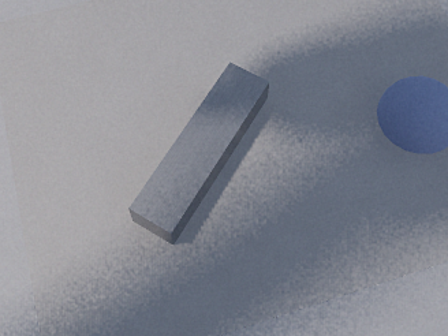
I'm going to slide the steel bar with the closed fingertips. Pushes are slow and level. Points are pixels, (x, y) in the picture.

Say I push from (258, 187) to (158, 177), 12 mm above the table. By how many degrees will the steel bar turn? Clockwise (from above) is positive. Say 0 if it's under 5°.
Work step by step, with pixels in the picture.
In the picture, it goes mostly left.
The center of mass is at (203, 149).
The push's line passes below the center of mass.
Pushing left, below the center of mass, turns it clockwise.
Answer: 34
